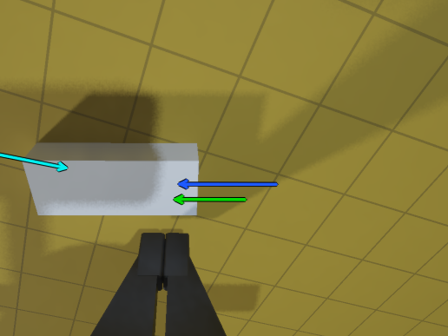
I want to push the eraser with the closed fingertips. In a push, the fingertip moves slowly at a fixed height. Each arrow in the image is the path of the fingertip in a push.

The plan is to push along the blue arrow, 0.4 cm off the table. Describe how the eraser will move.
It slides along with almost no turn.
